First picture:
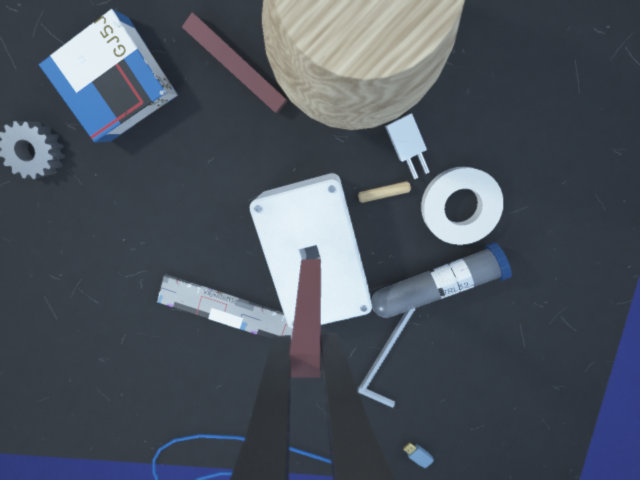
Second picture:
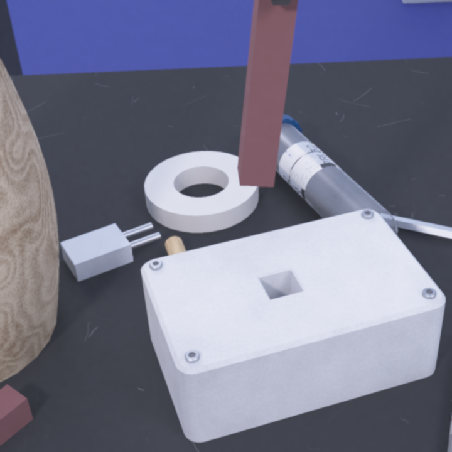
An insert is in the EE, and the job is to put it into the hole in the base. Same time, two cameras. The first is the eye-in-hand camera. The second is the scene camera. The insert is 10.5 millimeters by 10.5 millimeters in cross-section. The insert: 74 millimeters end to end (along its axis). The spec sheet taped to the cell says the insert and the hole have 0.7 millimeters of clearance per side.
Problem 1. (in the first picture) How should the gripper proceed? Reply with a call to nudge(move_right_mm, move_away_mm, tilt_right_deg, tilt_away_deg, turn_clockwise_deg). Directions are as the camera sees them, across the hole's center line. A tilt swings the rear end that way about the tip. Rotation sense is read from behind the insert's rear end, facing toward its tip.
nudge(-1.8, 7.8, -3, -7, -14)
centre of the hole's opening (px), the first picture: x=310, y=256
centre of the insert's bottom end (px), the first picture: x=311, y=268
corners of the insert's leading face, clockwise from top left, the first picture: x=300, y=259, x=321, y=259, x=321, y=276, x=301, y=277
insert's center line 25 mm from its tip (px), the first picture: x=309, y=293
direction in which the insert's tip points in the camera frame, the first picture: [0.01, -0.40, 0.92]
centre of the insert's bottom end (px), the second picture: x=255, y=177
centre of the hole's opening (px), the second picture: x=280, y=283
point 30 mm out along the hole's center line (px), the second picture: x=279, y=211
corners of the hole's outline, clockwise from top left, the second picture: x=258, y=276, x=290, y=268, x=303, y=290, x=270, y=298
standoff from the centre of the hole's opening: 41.5 mm
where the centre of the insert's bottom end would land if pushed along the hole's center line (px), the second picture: x=258, y=278
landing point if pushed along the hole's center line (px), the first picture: x=315, y=245
